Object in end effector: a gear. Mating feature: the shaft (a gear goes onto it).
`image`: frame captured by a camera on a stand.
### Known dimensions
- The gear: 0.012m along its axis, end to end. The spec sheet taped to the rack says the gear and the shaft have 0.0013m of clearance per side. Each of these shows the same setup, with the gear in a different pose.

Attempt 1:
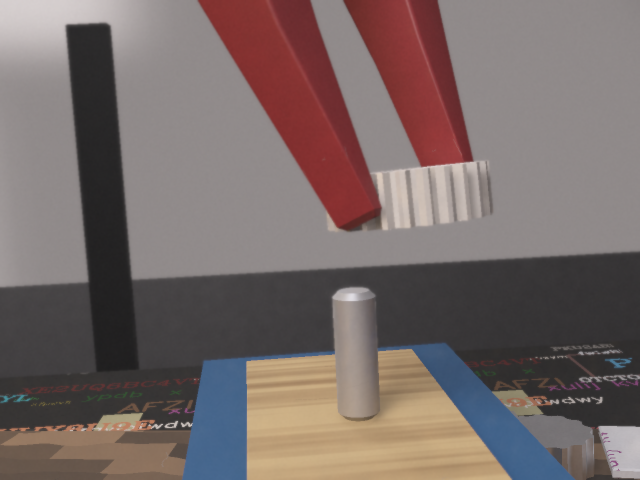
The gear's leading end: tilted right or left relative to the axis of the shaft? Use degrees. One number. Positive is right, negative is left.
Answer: 4
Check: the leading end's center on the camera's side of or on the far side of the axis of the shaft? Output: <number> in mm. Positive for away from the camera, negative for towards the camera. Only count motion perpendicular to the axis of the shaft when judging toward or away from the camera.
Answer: -13
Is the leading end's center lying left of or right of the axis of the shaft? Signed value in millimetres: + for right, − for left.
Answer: 14

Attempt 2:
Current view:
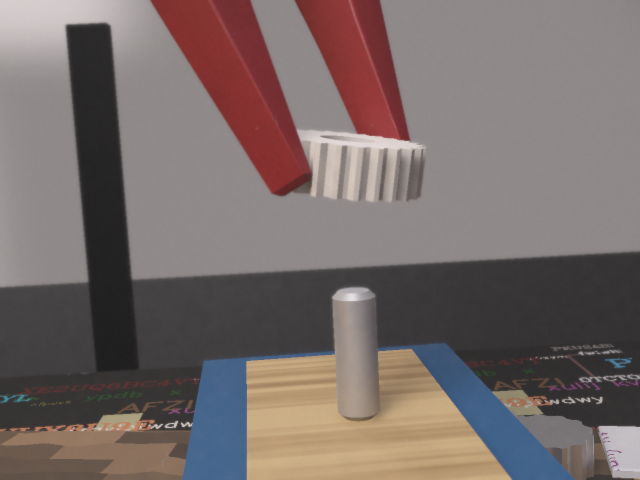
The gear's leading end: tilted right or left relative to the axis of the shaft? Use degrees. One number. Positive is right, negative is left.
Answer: -8
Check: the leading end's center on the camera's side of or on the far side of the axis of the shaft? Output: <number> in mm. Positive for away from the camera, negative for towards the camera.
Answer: -2
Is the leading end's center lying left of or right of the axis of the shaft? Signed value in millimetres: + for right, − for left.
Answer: -2

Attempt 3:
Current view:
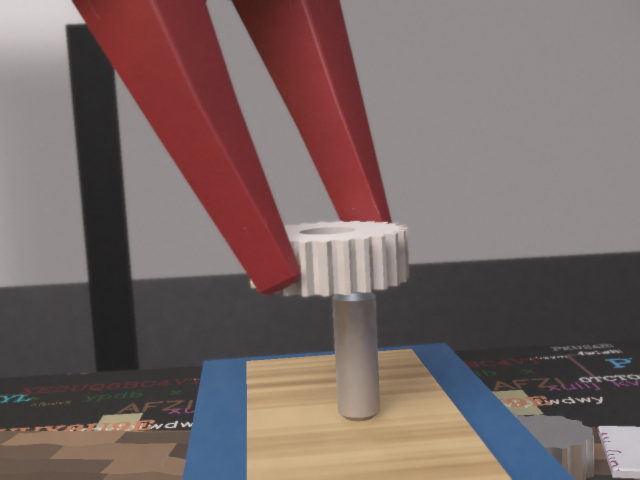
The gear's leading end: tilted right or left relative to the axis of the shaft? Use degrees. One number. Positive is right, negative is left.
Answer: 0
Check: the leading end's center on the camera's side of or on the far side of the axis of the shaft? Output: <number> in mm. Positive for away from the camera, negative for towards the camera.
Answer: -8
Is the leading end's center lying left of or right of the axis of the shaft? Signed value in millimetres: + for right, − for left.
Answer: -6

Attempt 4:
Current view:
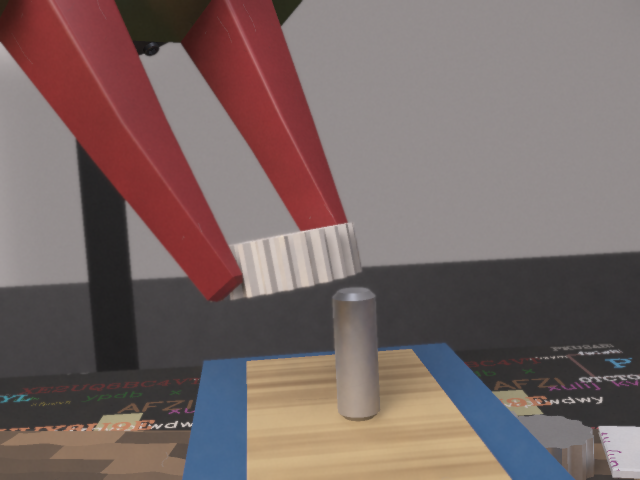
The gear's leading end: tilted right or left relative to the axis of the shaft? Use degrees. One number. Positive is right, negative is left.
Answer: 8
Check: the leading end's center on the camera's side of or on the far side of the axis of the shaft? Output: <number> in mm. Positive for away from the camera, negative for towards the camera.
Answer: -6
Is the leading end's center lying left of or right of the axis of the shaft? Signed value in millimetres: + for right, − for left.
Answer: -17

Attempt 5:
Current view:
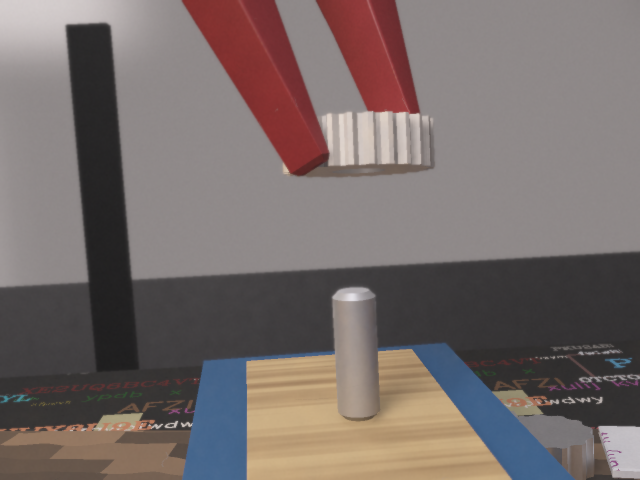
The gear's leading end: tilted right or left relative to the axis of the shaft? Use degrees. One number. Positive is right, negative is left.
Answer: 0
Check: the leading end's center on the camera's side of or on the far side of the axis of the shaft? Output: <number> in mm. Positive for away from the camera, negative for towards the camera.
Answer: 4
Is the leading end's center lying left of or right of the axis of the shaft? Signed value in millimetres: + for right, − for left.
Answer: 3

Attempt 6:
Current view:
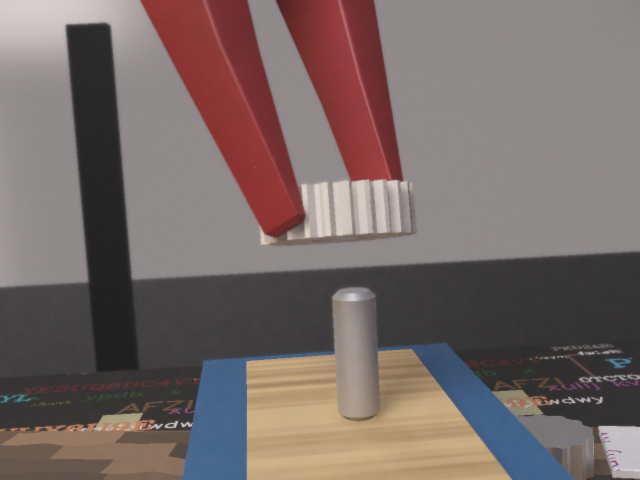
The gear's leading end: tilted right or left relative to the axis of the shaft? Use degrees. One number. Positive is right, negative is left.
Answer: 2
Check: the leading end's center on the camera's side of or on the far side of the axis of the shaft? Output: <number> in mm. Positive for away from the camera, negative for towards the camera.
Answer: -4
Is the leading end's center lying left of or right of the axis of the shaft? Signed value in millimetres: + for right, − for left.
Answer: -3

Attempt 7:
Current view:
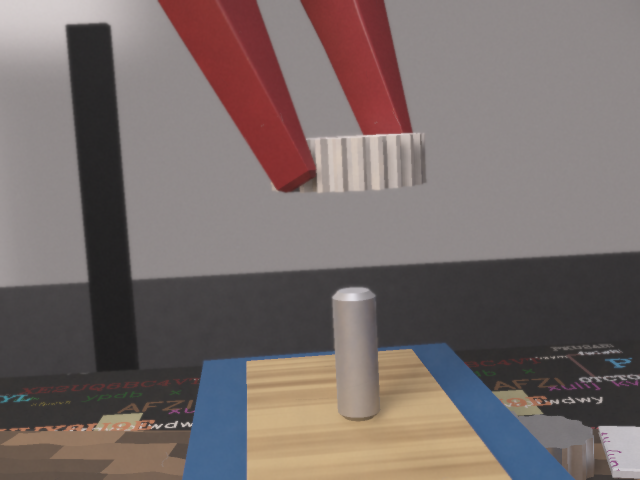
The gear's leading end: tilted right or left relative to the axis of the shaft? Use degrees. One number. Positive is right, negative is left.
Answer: 0
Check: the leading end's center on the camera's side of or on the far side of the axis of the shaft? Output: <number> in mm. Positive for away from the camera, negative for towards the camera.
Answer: 0
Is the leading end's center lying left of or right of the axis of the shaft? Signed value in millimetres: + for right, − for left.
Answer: 0

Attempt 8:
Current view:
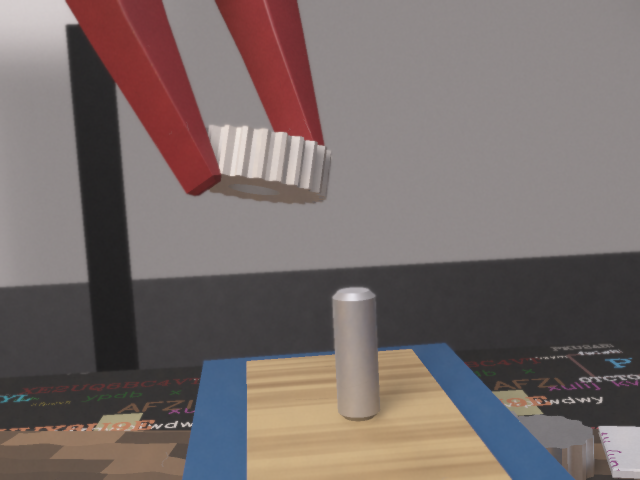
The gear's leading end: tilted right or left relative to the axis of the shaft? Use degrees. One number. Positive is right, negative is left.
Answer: -10
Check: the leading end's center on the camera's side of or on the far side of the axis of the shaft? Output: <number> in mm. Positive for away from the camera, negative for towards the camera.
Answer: 12
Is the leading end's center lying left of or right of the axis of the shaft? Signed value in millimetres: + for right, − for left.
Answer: -24
